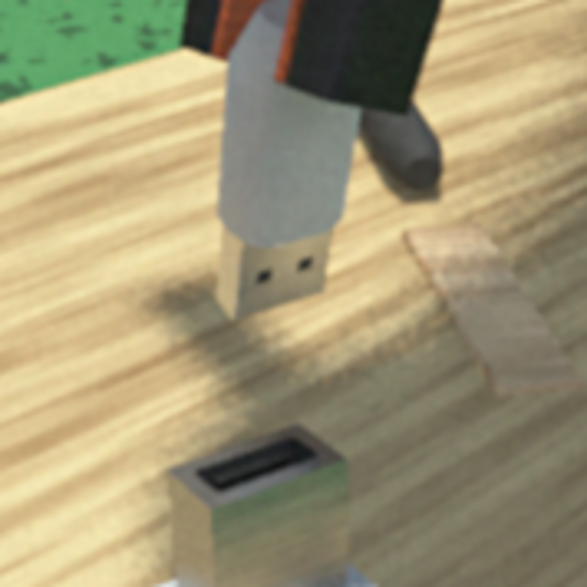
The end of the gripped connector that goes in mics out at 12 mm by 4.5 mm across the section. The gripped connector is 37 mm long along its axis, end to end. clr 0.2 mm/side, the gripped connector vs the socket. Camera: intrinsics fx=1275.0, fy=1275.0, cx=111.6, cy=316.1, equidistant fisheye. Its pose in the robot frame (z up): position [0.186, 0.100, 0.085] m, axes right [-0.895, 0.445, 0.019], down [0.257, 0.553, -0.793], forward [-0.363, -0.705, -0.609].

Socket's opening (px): (257, 464)
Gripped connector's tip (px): (270, 296)
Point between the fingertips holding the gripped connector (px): (284, 77)
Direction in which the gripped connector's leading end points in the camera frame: [-0.01, 0.73, 0.68]
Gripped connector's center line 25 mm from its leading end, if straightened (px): (258, 83)
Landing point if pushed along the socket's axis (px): (274, 389)
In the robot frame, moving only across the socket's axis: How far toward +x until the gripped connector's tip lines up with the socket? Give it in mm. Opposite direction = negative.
+11
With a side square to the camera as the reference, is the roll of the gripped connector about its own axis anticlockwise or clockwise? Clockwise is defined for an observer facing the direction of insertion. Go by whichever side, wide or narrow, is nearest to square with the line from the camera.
Anticlockwise
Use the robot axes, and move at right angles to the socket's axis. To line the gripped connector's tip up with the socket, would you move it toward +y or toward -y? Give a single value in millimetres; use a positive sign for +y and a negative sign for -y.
+13
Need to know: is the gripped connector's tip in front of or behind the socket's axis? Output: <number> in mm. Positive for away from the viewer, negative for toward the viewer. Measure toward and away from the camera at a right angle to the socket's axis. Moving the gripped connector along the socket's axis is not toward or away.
+17
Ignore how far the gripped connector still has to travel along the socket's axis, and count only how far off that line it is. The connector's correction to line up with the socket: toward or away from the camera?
Toward
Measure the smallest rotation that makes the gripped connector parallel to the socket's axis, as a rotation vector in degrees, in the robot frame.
[19, -3, -1]
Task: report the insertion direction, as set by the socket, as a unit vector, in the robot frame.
[0.00, 0.25, -0.97]
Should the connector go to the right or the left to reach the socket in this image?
The left
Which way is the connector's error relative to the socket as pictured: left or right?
Right
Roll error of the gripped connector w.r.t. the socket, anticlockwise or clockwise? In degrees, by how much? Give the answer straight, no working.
Clockwise, 2°
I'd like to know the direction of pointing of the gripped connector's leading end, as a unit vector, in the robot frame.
[-0.05, -0.08, -1.00]
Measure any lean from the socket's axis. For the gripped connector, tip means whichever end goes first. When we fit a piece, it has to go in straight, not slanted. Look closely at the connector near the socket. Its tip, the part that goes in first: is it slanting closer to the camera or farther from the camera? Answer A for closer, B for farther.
B
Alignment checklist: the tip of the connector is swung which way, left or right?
left
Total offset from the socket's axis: 17 mm
